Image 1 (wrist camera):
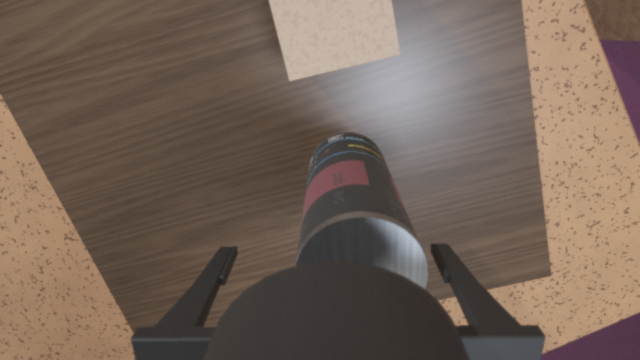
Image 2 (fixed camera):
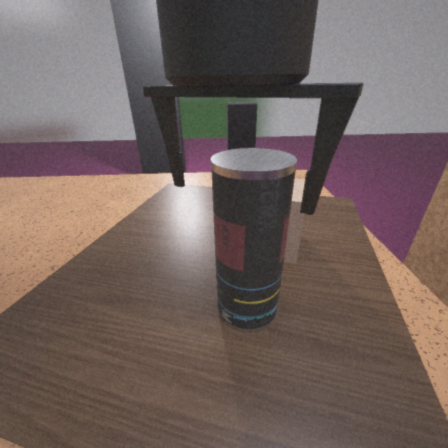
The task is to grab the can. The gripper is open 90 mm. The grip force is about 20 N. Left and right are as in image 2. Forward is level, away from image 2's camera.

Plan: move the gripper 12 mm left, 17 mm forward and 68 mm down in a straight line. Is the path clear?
No.
